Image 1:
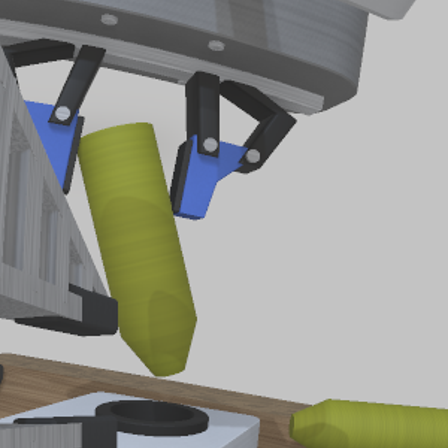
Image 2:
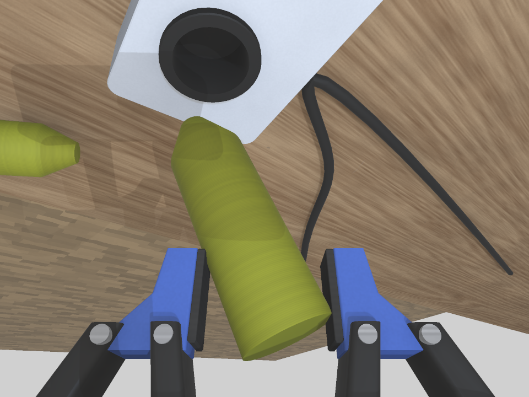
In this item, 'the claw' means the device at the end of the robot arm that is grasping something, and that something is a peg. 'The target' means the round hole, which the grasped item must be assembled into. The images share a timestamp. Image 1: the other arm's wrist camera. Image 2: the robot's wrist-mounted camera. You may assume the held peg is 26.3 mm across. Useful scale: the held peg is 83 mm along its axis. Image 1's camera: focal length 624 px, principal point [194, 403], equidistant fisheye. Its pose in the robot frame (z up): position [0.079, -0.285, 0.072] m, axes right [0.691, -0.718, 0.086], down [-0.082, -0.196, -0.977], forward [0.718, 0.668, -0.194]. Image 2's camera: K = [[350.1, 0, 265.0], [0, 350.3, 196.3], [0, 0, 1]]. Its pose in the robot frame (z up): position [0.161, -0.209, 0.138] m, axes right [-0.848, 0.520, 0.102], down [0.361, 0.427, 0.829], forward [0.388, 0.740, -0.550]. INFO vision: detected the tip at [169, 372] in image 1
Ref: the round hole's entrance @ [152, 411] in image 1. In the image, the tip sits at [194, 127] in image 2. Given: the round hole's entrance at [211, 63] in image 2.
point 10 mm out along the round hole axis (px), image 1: [154, 379]
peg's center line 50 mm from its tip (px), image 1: [135, 228]
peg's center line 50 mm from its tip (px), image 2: [243, 235]
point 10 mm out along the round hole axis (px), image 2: [211, 82]
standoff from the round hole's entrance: 9 mm
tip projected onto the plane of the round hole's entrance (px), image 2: [194, 110]
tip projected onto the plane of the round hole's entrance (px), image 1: [167, 398]
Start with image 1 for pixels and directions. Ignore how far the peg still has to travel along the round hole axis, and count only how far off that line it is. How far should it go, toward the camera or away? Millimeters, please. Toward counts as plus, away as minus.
+22 mm
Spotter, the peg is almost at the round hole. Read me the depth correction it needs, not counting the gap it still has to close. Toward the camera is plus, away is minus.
+22 mm
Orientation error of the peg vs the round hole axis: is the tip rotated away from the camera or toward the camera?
away
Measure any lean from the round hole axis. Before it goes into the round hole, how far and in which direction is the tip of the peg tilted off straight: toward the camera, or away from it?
3° away from the camera
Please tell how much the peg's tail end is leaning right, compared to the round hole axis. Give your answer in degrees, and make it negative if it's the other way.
-18
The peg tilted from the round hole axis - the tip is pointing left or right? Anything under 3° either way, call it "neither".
right
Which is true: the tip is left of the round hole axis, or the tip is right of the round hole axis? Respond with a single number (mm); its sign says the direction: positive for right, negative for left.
5
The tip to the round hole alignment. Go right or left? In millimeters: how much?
left, 5 mm
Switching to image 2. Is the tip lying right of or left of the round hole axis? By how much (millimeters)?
left, 6 mm
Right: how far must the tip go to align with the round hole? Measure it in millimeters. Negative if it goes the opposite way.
6
